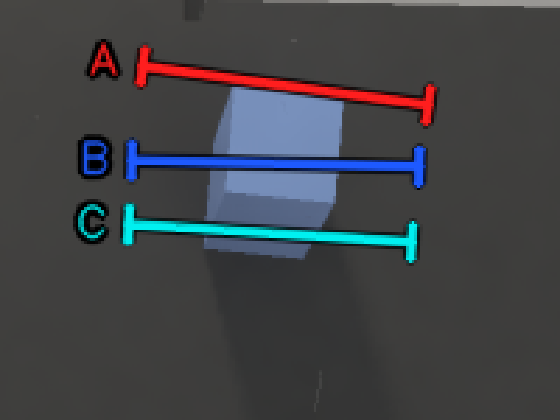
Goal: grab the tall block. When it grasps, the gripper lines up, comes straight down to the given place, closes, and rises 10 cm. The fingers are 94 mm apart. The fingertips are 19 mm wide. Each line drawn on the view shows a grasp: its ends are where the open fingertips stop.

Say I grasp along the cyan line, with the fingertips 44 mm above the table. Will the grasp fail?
No
